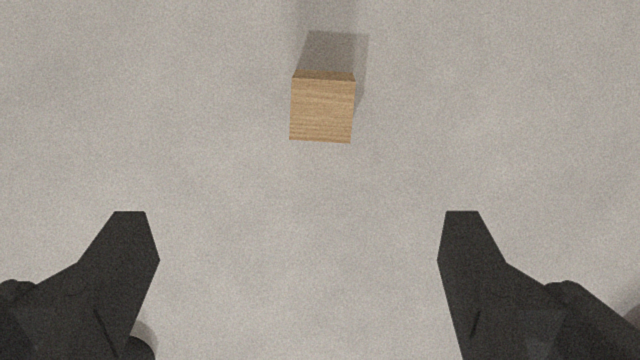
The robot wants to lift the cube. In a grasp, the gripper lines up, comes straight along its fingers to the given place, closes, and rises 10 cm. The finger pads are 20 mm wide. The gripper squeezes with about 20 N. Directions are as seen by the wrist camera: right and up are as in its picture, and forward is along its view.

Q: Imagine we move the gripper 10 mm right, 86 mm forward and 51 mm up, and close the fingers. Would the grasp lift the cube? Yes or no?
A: Yes

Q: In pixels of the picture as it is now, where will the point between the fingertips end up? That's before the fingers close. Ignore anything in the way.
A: (326, 107)

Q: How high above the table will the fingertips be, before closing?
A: 18 mm

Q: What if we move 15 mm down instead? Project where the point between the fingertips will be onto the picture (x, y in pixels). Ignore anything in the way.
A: (296, 289)
